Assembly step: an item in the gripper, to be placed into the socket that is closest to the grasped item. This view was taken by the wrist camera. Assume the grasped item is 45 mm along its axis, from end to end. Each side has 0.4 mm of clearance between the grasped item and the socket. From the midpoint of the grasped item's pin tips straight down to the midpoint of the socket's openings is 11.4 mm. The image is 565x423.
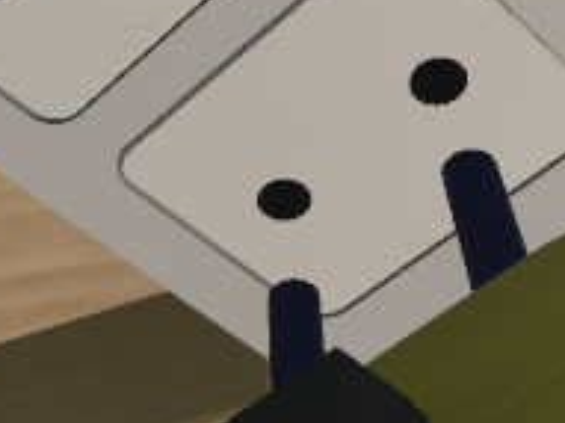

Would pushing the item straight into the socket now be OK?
Yes. It's lined up and straight, so push it straight in.
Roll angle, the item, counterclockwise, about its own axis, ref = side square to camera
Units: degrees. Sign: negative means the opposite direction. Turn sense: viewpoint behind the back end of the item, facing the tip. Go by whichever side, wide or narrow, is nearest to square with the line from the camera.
35
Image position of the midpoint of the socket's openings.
(358, 143)
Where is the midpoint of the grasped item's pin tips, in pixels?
(377, 232)
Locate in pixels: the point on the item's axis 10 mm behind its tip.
(393, 330)
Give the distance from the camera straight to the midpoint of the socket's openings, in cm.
9.4 cm
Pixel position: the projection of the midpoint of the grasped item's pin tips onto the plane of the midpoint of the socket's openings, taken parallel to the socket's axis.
(362, 143)
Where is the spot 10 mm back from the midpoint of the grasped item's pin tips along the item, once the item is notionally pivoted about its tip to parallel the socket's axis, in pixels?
(393, 330)
